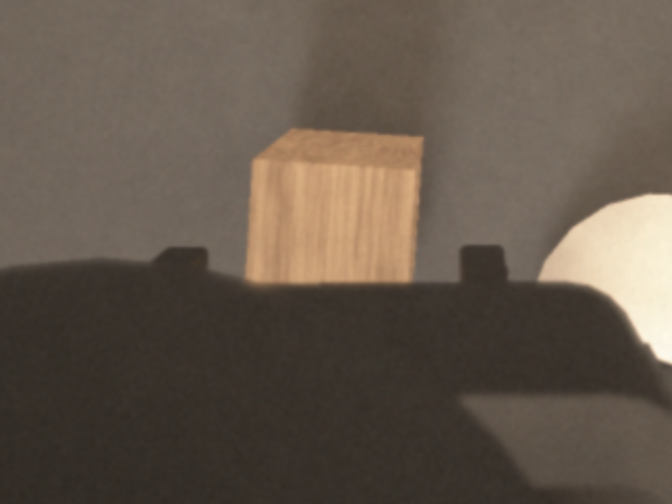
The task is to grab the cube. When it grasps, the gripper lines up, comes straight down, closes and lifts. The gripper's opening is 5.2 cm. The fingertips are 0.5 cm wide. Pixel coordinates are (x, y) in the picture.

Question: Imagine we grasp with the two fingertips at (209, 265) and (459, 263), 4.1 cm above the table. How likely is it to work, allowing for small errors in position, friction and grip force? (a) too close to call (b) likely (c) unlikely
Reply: c
